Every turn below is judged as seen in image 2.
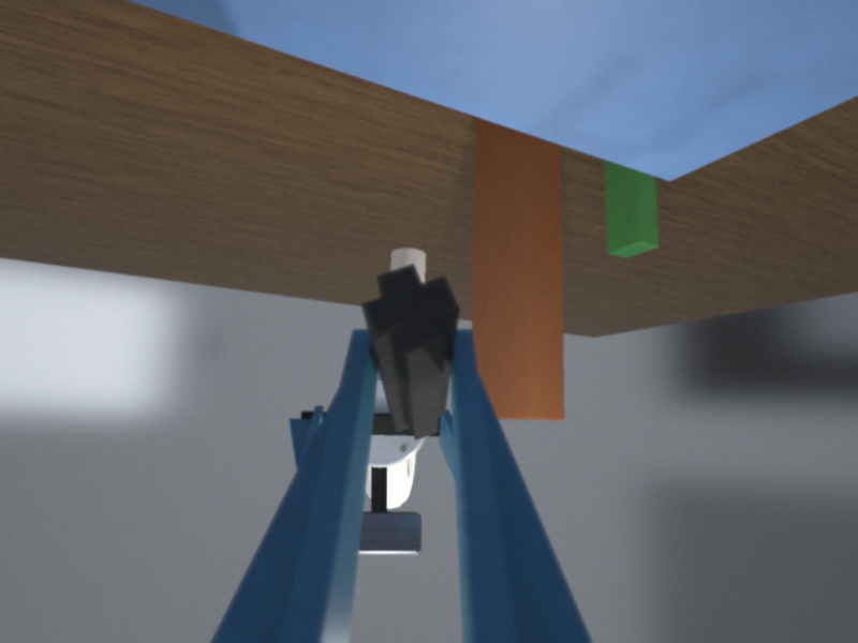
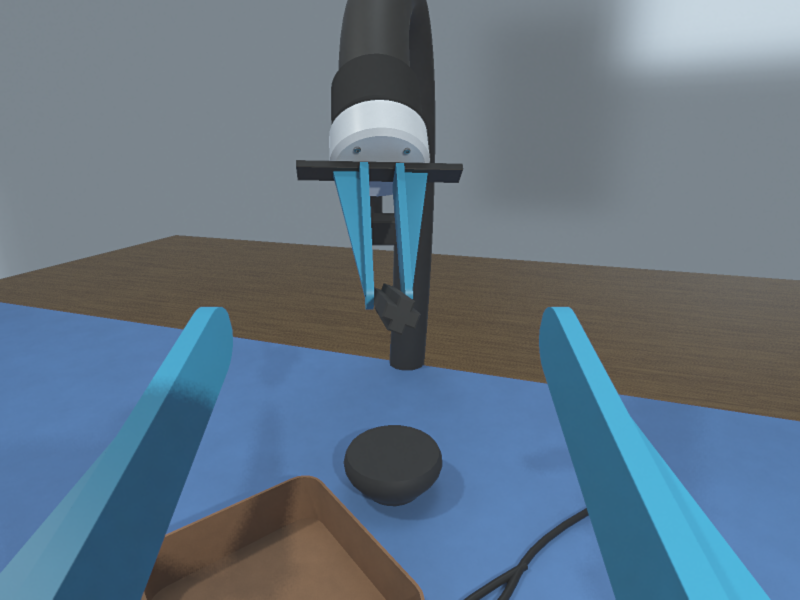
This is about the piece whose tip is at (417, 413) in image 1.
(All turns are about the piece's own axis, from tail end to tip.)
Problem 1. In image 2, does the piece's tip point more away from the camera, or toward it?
toward
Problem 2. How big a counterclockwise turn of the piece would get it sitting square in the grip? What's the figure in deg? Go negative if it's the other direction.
+21
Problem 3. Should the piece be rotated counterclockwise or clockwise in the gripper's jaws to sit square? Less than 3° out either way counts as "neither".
counterclockwise
